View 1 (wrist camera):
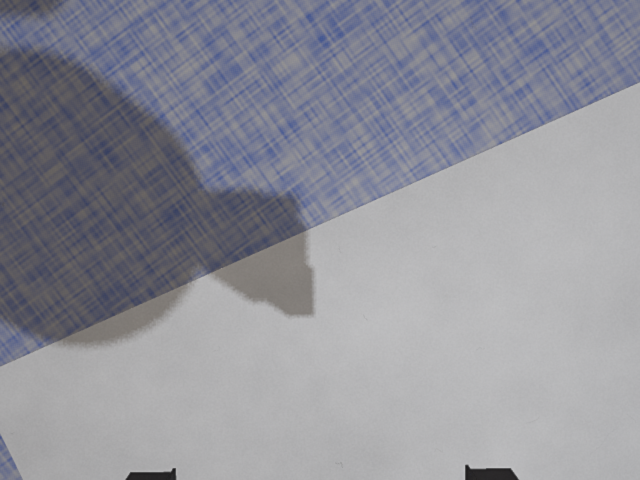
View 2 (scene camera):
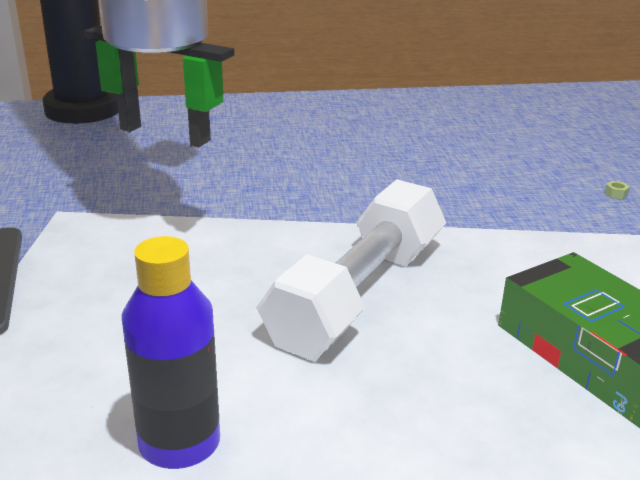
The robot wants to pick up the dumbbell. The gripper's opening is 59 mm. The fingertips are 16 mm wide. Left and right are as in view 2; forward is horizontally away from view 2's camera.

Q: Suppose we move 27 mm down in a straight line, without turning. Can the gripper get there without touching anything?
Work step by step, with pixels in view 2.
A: Path of the gripper's tip: (165, 136) to (167, 166)
Height above the table: 99 mm to 72 mm
Nothing is in the way.
Answer: Yes.
